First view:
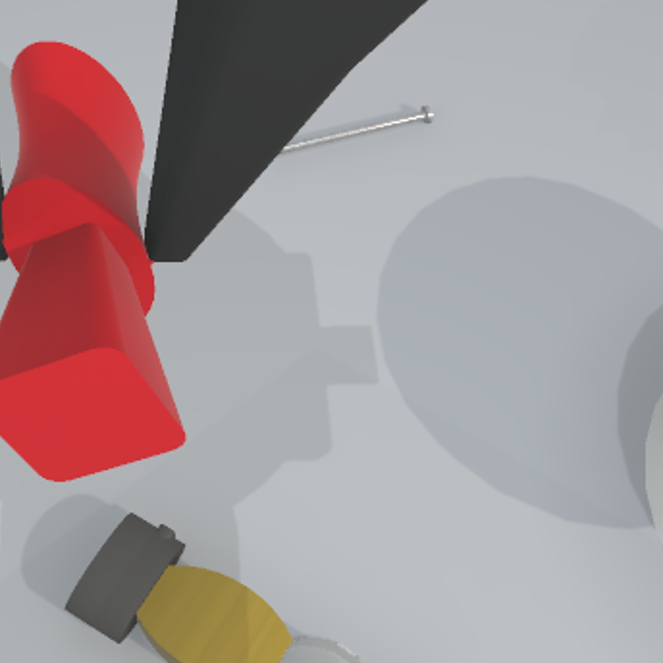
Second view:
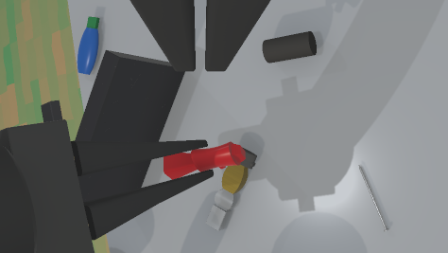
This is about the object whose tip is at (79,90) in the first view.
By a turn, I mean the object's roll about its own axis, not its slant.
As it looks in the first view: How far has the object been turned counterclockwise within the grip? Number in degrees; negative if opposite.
28
